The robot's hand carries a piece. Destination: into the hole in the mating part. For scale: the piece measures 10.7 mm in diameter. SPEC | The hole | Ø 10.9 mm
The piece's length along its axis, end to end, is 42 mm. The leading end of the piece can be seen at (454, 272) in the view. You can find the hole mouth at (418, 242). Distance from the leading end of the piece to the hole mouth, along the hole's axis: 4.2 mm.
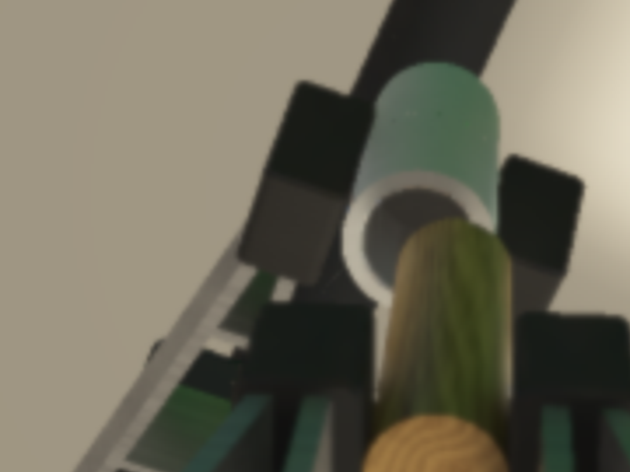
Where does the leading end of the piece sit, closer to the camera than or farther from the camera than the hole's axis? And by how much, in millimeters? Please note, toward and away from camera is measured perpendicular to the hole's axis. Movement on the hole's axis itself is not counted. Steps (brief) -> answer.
Tip at (454, 272), hole at (418, 242)
Gap along the axis ≈ 4.2 mm
Pushed straight in, it lands at (456, 256)
Its miss has a component of 8.9 px farther from the camera
Scale that way ≈ 9.82 px/mm
Offset = 8.9 / 9.82 = 0.9 mm
Final answer: farther, 0.9 mm

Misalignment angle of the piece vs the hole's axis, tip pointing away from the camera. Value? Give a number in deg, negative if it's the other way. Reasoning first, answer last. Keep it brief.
If it were straight, the piece would be seen about 21° from end-on
It's seen about 21° from end-on
Its rear end leans 21 - 21 = 0°
Final answer: 0

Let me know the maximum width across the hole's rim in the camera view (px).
114 px

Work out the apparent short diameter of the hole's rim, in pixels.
106 px

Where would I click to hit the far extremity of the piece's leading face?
(448, 324)

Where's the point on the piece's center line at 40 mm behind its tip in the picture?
(437, 466)

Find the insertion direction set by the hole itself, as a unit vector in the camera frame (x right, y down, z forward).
[0.04, -0.32, 0.95]

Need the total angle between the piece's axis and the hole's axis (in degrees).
0°
